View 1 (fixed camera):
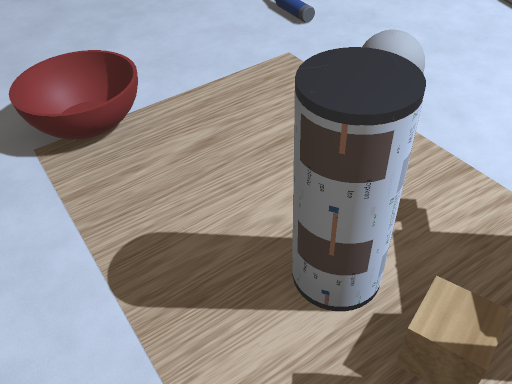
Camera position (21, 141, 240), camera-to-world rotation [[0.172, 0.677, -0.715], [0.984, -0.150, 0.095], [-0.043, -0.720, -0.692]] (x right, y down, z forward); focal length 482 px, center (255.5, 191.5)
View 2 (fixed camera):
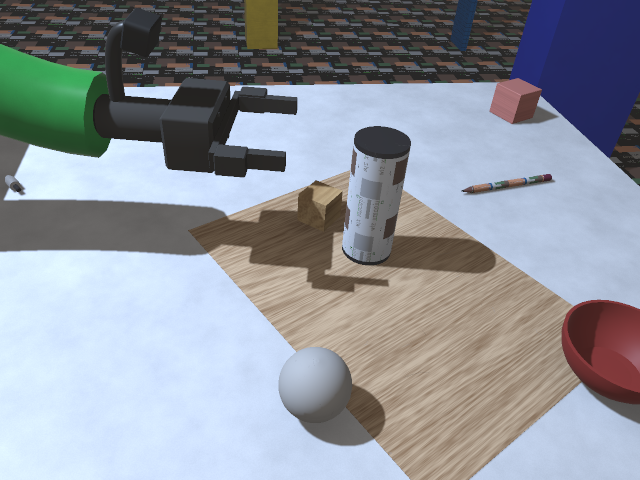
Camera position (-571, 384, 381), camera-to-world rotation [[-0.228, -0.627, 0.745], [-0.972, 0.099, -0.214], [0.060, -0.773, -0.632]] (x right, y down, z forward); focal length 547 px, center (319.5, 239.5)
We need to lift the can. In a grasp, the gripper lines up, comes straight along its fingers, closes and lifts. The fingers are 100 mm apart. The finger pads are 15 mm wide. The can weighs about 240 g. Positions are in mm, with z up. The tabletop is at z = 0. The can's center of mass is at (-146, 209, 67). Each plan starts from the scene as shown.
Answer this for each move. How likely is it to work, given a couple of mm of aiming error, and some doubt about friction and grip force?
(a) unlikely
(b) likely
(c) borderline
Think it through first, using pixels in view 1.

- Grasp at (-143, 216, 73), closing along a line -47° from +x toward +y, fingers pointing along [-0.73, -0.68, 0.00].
Open fingertips: (308, 250) and (405, 135)
Their height above the table: 73 mm
Way in: clear.
The fingers overlap it by 20 mm from their tips.
Width at the pads: 50 mm
Once gripped, the pads press on it about 15° from head-on.
Weight: about 240 g
Center of mass: (345, 194)
The pads can hold that.
Answer: b

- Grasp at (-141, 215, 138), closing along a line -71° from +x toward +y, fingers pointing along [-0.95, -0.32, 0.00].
Open fingertips: (270, 111) and (469, 40)
Their height above the table: 138 mm
Way in: clear.
The fingers overlap it by 20 mm from their tips.
Width at the pads: 50 mm
Once gripped, the pads press on it about 20° from head-on.
Weight: about 240 g
Center of mass: (345, 194)
The pads can hold that.
Answer: b
